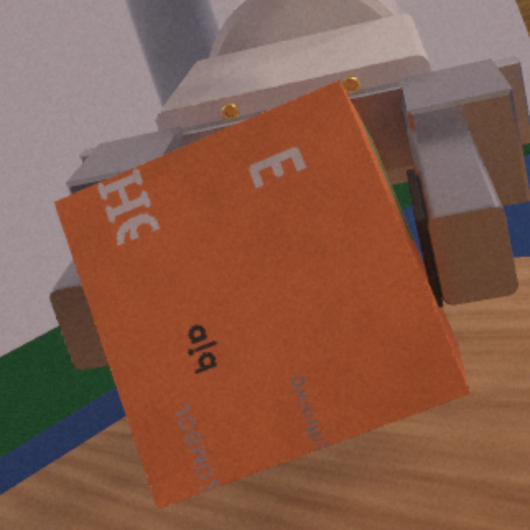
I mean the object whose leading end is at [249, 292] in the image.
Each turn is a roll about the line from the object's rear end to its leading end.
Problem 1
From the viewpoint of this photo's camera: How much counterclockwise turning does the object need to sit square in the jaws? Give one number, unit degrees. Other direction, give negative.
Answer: -11
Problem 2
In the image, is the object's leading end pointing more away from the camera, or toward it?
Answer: Toward
